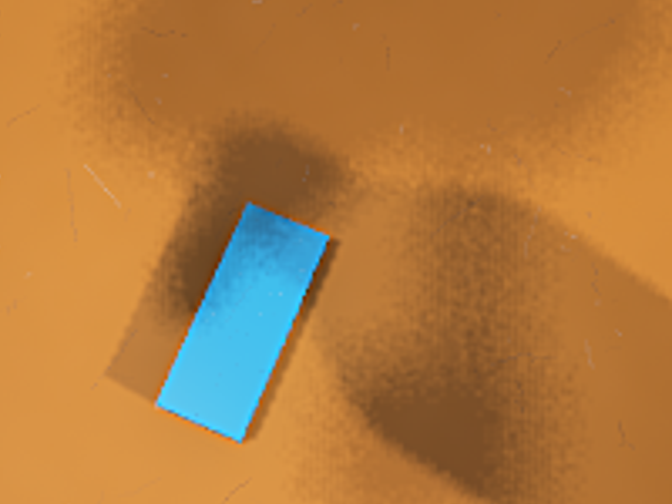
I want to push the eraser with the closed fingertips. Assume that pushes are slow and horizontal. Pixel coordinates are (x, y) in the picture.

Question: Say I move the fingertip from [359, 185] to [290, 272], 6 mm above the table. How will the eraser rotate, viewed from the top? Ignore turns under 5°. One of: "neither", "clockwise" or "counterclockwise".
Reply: neither
